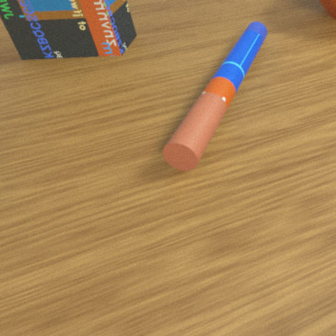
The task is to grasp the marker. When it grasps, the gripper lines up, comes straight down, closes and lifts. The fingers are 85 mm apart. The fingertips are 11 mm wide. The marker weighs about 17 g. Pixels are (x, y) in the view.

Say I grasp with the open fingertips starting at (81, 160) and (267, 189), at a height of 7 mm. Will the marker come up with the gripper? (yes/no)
no
